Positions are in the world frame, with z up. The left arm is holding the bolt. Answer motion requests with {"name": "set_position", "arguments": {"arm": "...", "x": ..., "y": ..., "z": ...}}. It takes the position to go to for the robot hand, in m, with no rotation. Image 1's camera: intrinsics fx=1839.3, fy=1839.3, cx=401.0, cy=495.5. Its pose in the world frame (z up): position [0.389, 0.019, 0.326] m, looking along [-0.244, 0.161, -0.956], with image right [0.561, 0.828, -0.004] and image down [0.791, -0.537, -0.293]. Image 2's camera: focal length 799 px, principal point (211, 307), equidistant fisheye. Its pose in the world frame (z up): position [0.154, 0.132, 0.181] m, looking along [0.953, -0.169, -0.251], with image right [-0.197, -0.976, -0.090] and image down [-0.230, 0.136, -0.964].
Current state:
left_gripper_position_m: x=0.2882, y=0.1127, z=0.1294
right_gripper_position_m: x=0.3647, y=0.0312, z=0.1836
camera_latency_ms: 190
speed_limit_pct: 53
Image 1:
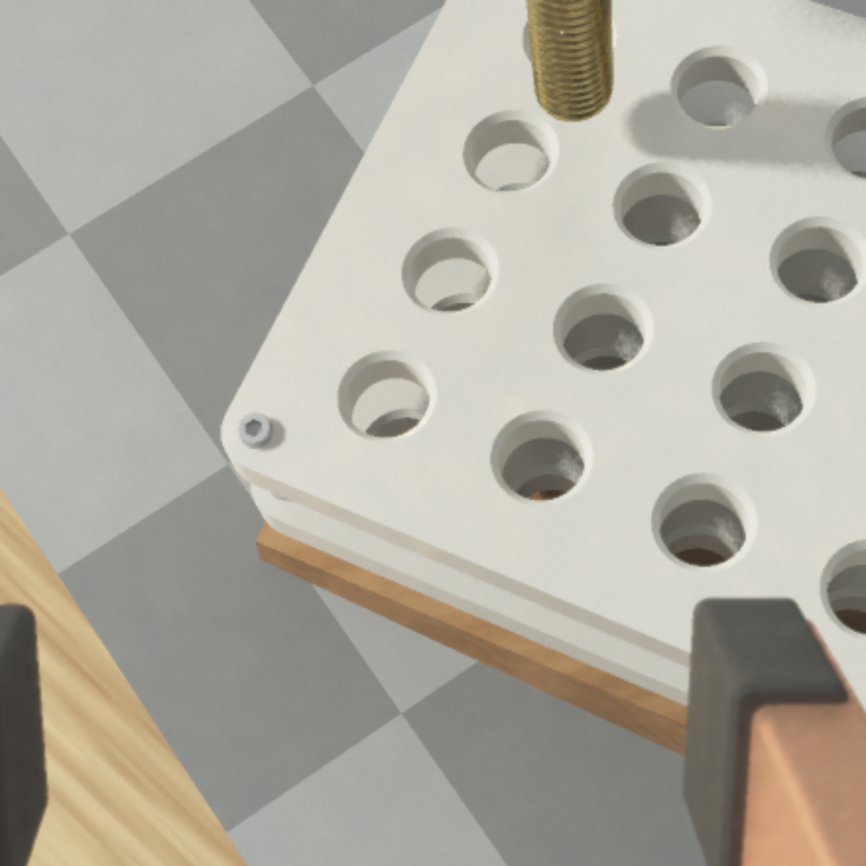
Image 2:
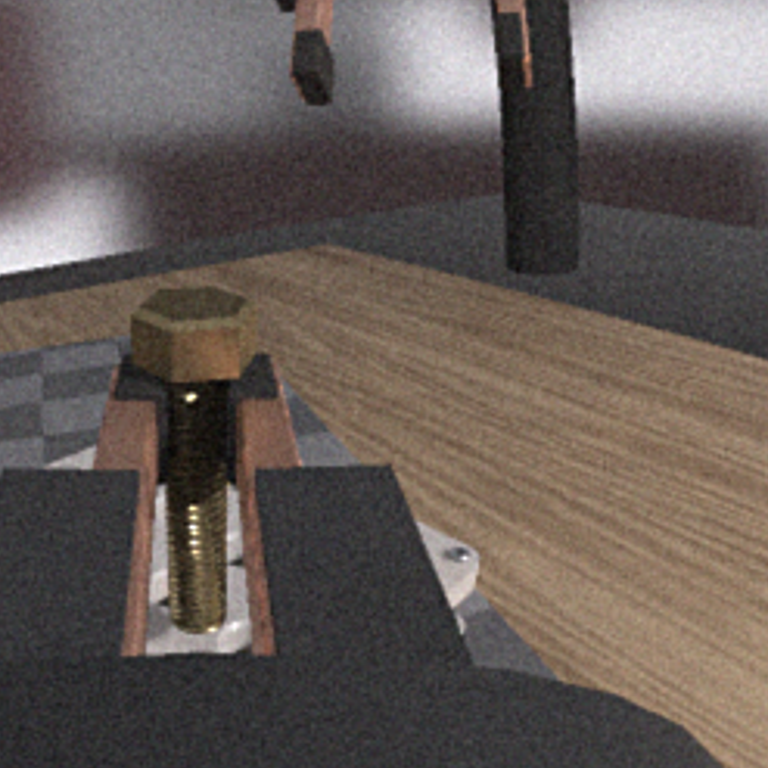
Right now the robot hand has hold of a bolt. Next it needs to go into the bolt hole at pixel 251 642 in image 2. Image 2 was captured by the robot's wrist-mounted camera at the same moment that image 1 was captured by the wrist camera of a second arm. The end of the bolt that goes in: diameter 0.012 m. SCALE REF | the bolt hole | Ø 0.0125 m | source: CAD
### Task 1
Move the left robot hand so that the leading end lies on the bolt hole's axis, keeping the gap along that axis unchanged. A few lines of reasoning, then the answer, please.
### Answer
Now at x=0.2882, y=0.1127, z=0.1294
Move by x=-0.0015, y=-0.0111, z=-0.0009
x: 0.2882 - 0.0015 = 0.2867
y: 0.1127 - 0.0111 = 0.1016
z: 0.1294 - 0.0009 = 0.1285
So: {"name": "set_position", "arguments": {"arm": "left", "x": 0.2867, "y": 0.1016, "z": 0.1285}}

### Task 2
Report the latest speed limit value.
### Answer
53%
